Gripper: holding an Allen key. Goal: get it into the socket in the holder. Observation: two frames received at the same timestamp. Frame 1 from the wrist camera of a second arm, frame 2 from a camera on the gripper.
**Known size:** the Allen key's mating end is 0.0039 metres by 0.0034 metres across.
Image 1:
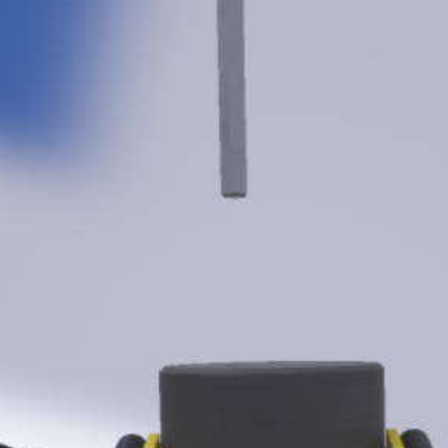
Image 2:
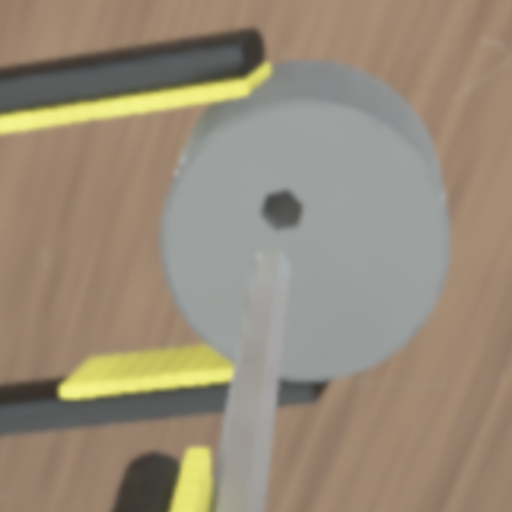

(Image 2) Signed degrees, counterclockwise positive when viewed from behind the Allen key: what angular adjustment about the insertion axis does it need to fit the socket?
+8
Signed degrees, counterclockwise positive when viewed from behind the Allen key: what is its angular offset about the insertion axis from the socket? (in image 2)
-8
